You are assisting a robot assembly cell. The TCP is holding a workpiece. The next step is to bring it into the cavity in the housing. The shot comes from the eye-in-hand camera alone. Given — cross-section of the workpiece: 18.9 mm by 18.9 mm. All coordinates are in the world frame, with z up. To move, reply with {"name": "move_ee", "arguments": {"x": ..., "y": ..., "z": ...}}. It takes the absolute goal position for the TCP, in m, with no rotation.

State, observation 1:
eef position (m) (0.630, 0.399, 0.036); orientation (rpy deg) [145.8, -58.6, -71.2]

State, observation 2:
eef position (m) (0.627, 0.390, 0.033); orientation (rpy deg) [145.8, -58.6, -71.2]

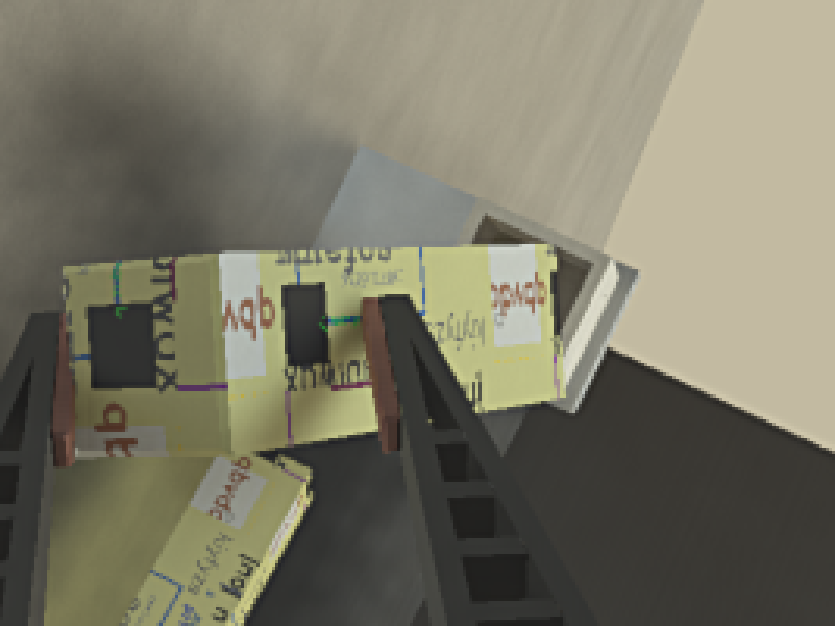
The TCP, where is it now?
(0.627, 0.390, 0.033)
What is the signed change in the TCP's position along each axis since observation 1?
(-0.003, -0.009, -0.003)
